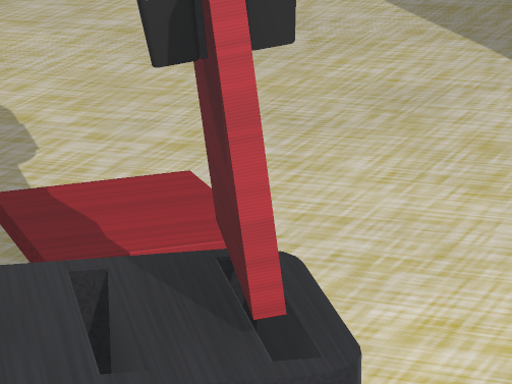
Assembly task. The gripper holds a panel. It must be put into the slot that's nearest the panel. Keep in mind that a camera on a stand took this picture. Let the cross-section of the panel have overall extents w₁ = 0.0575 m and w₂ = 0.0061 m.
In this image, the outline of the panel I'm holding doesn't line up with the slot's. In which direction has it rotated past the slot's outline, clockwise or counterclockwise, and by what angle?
Clockwise, 3°.
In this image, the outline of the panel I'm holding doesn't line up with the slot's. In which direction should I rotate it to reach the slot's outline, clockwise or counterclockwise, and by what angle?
Counterclockwise, 3°.
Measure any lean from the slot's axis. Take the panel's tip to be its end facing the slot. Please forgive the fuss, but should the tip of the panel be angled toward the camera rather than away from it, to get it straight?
Yes
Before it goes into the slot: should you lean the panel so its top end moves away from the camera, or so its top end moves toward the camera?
away
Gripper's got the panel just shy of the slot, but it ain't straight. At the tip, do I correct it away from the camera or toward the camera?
Toward
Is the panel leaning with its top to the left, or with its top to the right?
Top to the left
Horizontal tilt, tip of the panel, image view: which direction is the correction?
Left
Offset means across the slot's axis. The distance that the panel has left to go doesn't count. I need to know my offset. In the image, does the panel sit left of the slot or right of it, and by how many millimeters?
Left of it, 2.9 mm
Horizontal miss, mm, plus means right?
-2.9 mm
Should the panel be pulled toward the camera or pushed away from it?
pulled
